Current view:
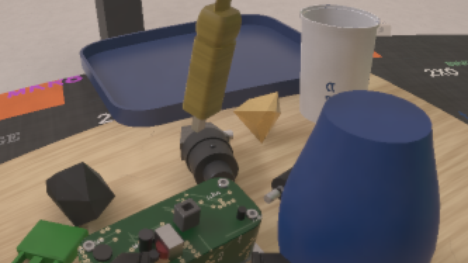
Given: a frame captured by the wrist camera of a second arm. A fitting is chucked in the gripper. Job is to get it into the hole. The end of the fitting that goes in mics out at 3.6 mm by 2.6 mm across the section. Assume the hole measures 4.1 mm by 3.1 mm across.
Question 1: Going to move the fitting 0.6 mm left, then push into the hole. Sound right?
No. Swing the fitting's back end 4 degrees left and 3 degrees to the near side, pivoting on its leading end. Turn it 14 degrees clockwise, as seen from its back end. Then make that move, and guide it straight in.
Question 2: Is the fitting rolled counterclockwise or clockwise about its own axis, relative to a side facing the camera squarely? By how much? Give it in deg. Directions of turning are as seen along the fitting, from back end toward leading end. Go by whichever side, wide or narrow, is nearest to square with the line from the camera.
Can't tell exactly from this view: probably between 55 degrees clockwise and 10 degrees clockwise. I'd look again from closer, or from another side.
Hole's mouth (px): [187, 206]
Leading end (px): [197, 129]
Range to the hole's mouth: 18.9 cm
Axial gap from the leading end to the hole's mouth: 38.0 mm
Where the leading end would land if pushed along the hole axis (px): [189, 206]
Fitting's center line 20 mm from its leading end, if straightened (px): [203, 77]
